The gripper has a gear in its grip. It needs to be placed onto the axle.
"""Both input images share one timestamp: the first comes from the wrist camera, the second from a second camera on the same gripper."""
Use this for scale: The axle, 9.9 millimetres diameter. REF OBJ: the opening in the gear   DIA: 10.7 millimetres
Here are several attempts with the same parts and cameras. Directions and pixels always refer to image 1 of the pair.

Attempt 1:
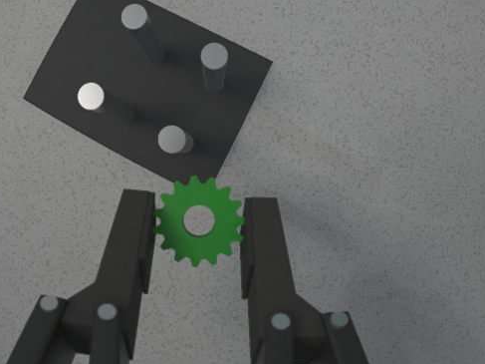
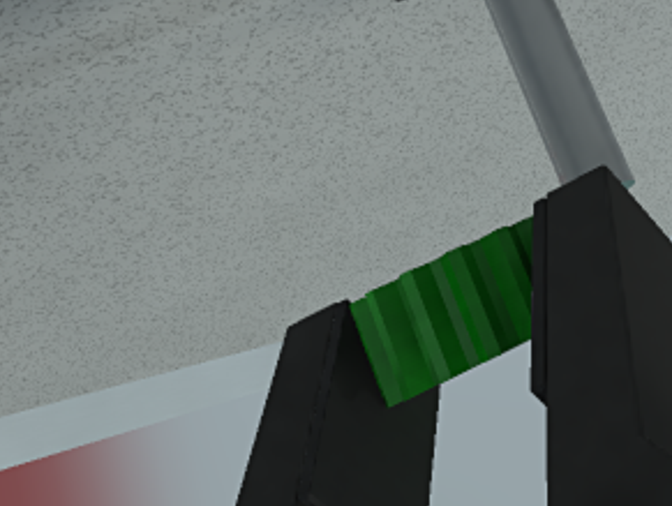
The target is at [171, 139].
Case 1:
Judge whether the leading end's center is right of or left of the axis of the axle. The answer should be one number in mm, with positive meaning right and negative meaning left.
10
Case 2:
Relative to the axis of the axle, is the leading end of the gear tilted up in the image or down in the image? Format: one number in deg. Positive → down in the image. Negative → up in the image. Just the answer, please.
7
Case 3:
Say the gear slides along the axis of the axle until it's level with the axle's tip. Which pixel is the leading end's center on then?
[199, 218]

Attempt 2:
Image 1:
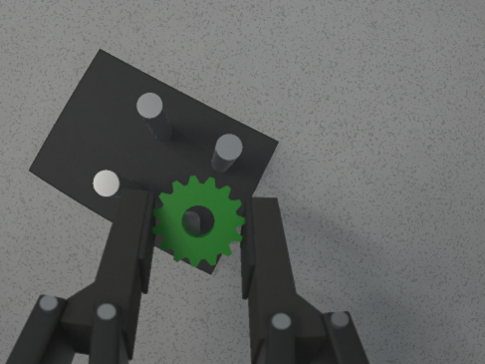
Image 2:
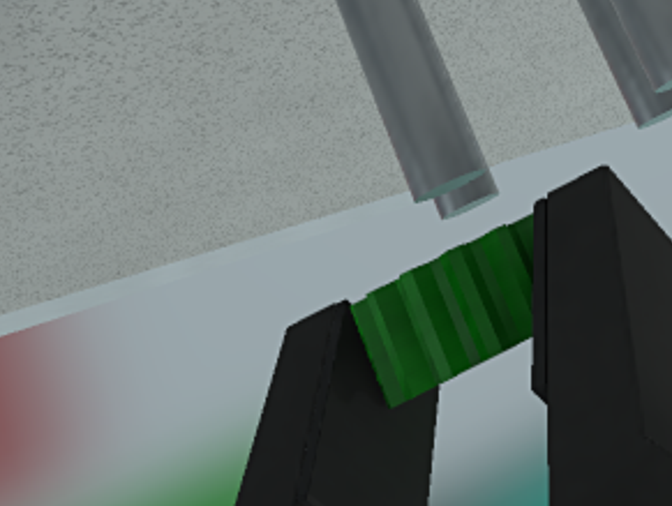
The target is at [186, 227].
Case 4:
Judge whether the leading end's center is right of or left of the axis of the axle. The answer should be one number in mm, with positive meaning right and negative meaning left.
4
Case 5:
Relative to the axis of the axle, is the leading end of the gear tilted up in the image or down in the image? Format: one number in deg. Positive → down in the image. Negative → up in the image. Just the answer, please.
0
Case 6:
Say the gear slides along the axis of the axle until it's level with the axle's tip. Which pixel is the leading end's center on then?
[199, 219]

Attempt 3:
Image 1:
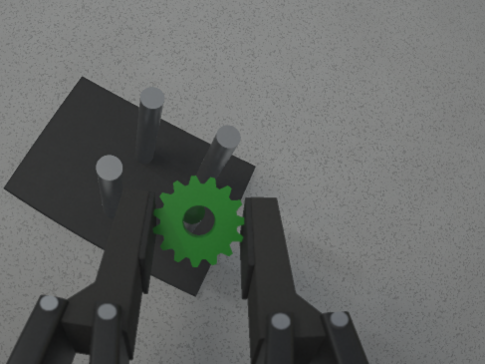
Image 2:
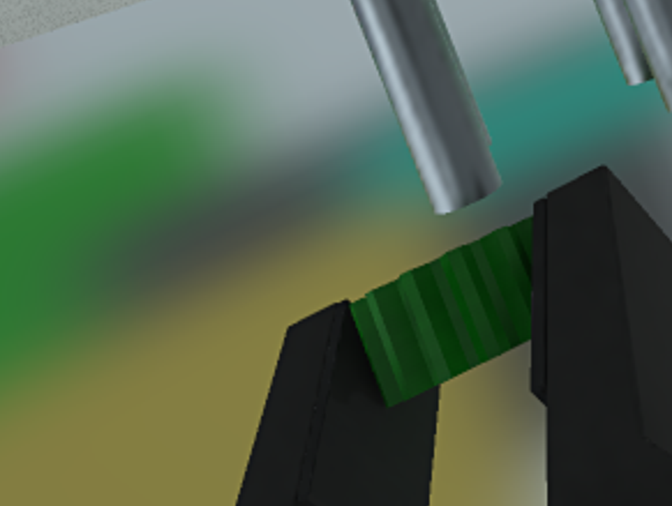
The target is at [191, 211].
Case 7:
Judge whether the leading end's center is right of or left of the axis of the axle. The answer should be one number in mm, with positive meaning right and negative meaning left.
2
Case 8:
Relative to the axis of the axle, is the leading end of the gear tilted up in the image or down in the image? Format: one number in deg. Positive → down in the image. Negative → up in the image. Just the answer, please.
-15
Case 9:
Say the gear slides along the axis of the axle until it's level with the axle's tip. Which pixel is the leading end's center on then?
[196, 223]

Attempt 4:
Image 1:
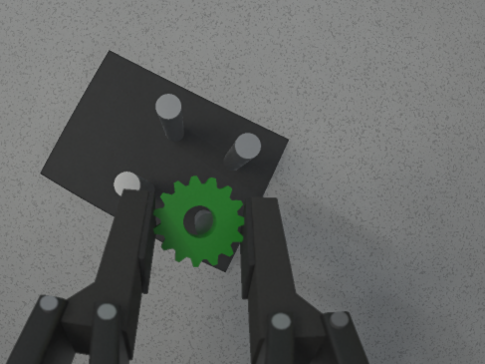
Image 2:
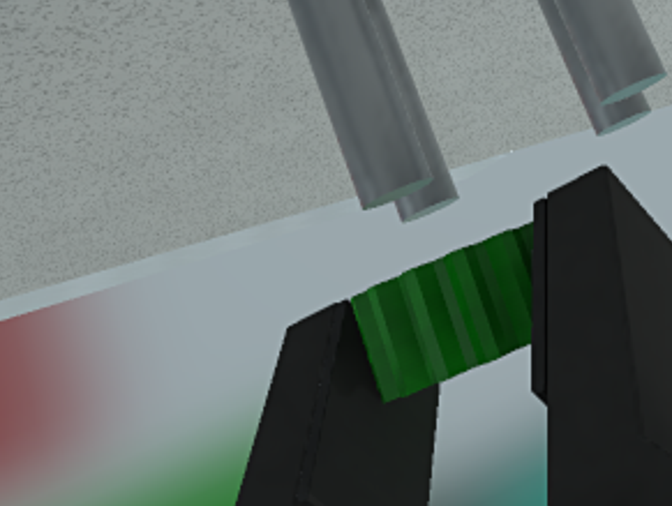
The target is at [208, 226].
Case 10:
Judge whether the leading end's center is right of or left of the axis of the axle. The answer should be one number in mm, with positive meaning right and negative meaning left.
-4
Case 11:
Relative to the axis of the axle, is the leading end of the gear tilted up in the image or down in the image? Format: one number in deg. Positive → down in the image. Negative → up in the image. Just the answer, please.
0
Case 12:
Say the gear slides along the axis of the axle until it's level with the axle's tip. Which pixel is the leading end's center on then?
[197, 218]

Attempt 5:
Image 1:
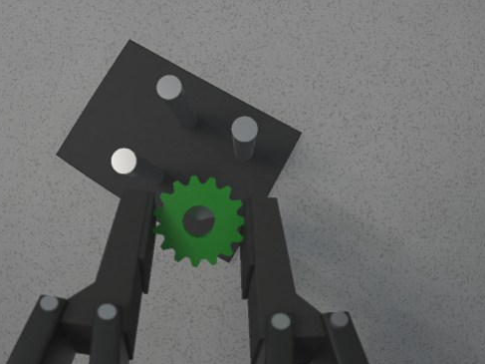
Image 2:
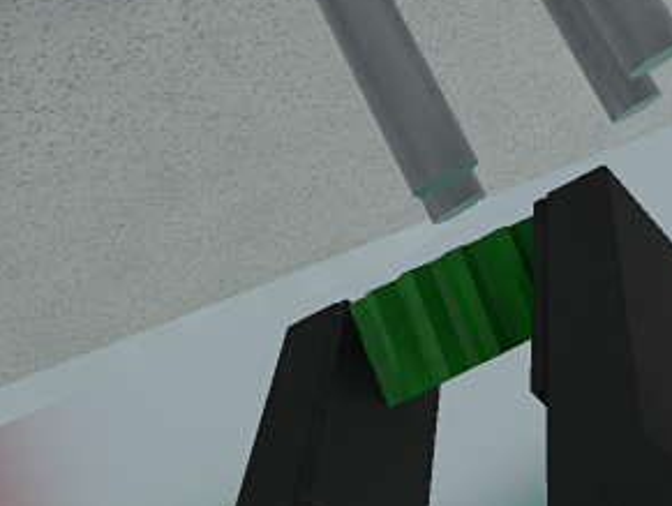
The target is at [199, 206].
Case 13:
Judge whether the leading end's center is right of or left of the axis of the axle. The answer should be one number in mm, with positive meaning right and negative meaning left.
1
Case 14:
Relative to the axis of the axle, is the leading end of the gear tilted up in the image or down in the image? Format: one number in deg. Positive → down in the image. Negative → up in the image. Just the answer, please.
-1
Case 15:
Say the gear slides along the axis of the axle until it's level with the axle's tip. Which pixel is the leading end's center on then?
[201, 219]
